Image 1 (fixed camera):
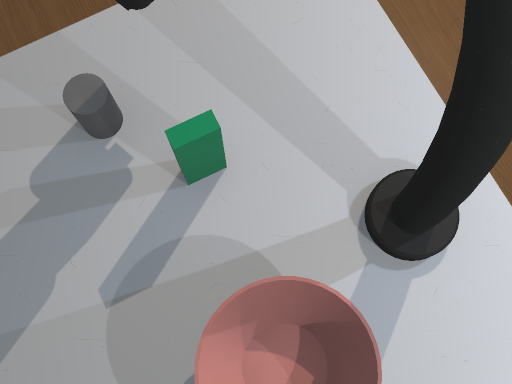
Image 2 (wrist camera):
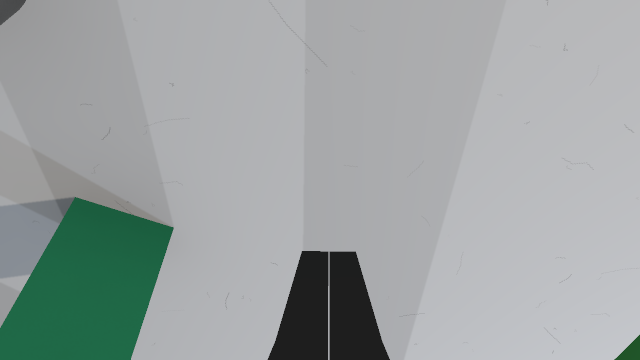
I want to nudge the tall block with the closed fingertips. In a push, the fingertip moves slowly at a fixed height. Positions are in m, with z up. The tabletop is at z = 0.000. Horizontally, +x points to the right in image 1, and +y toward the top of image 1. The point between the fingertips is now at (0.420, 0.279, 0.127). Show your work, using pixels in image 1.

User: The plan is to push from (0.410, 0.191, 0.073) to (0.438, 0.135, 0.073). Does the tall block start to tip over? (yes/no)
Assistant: Center of mass: (198, 150)
Path: (174, 99) to (202, 156)
The push is 0.073 m up, and the edge of the base is 0.009 m past the center of mass.
Tipping takes table friction over about 0.1, and most tables have more.
Answer: yes
